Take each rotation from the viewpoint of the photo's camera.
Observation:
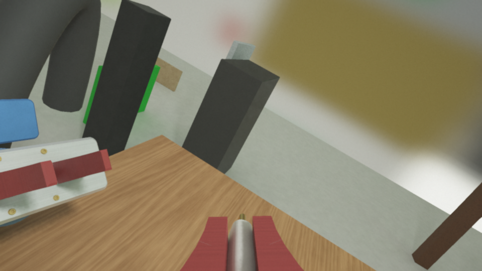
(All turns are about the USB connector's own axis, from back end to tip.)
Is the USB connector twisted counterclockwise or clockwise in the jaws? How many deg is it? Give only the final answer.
20° clockwise
